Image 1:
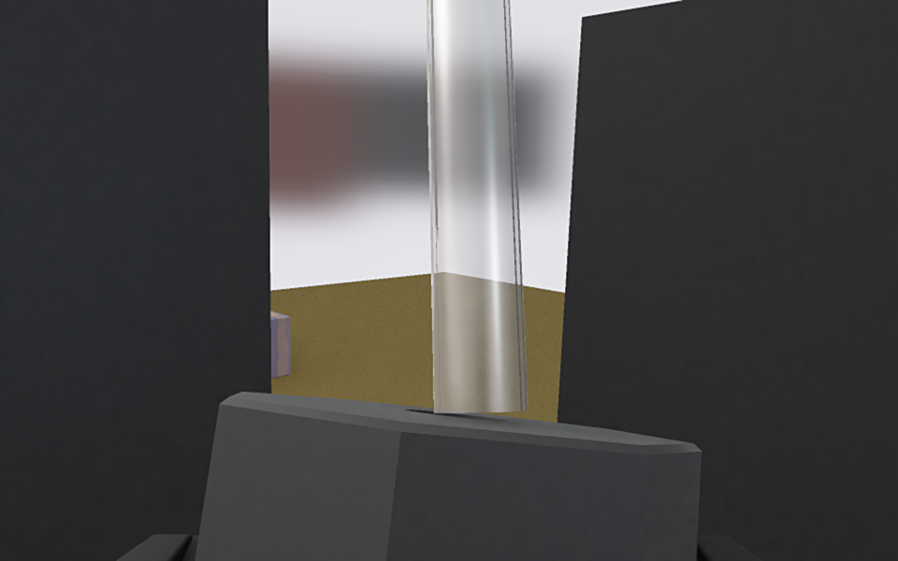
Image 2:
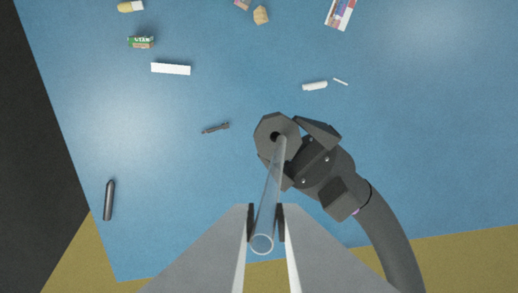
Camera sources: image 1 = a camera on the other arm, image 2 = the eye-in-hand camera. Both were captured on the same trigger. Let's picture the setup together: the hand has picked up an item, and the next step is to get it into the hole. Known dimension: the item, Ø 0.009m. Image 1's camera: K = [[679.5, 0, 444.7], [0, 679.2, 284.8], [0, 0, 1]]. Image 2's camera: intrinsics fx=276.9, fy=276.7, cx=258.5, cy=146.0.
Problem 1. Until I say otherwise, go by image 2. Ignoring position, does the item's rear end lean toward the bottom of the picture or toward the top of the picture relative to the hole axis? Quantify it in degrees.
down, 5 deg

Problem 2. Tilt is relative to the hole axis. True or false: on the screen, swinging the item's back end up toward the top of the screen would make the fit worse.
False

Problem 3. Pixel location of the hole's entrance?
[275, 136]

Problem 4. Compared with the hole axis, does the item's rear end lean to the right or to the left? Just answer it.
left

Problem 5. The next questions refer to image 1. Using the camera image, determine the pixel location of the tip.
[481, 411]

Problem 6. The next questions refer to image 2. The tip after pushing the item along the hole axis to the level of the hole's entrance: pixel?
[281, 139]

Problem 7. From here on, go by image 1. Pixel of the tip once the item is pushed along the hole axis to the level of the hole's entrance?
[480, 419]

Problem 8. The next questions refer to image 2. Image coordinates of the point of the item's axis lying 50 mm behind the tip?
[278, 155]

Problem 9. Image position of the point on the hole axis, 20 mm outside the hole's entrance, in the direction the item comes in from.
[276, 140]

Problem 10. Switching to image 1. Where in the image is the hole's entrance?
[456, 415]

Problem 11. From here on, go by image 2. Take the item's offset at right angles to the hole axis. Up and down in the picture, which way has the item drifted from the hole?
Down

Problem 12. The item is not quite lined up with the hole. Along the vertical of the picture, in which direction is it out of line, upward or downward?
Downward

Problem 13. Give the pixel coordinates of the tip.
[281, 139]

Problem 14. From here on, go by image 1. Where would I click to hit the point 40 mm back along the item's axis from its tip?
[468, 28]

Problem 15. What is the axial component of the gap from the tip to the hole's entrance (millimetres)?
1 mm

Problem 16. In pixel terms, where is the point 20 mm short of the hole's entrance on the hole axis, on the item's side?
[475, 229]
